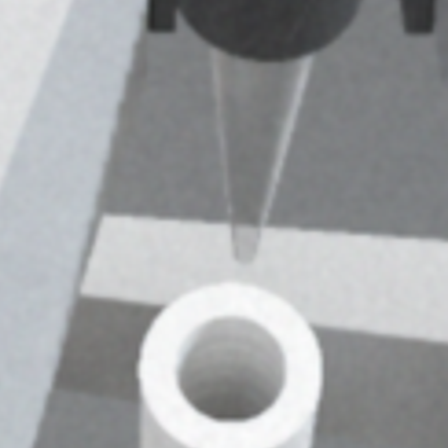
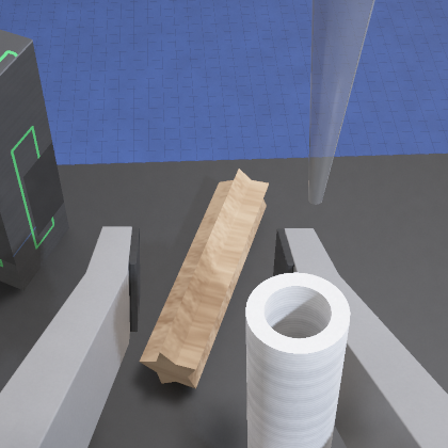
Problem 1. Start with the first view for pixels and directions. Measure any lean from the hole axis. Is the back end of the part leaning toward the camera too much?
No
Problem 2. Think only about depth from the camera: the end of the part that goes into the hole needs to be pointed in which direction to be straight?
Away from the camera
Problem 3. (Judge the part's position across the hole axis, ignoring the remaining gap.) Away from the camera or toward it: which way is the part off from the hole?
away
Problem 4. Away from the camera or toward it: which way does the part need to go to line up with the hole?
toward
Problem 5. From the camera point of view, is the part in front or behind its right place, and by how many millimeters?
Behind, 1.5 mm
